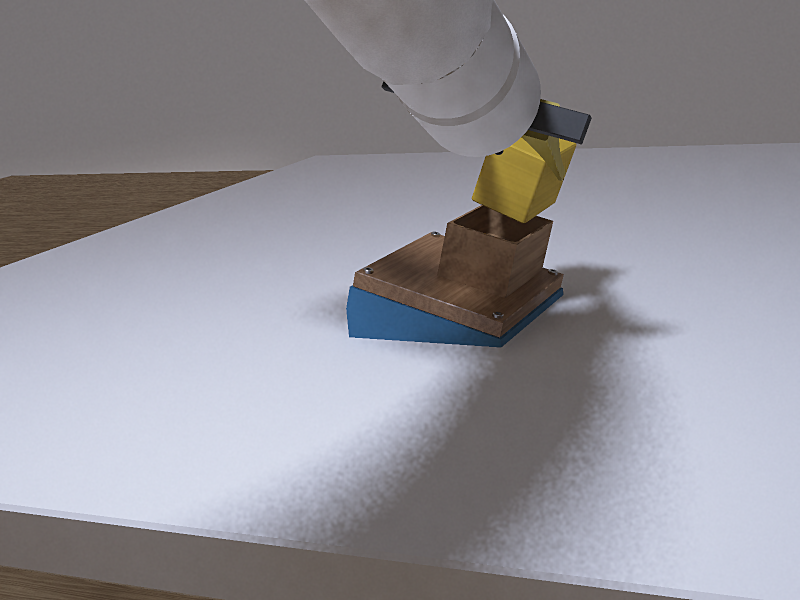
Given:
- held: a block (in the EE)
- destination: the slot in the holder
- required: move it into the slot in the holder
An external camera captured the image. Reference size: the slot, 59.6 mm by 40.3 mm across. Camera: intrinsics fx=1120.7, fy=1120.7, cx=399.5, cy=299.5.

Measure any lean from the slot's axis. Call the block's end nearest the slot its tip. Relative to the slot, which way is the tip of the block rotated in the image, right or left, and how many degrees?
Left, 6.8 degrees
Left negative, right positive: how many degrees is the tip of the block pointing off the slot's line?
-6.8°
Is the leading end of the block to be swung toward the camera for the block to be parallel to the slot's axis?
Yes
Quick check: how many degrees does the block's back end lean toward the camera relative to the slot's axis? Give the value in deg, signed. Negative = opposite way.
4.1
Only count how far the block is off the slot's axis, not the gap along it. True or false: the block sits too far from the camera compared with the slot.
True
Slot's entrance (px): (501, 221)
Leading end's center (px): (514, 201)
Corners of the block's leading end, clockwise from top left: (471, 200), (505, 181), (553, 203), (523, 224)
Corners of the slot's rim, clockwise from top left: (450, 222), (489, 202), (550, 220), (515, 243)
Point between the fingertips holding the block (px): (531, 167)
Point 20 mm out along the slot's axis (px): (508, 189)
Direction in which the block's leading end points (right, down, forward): [-0.27, 0.85, 0.45]
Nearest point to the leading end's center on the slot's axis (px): (505, 206)
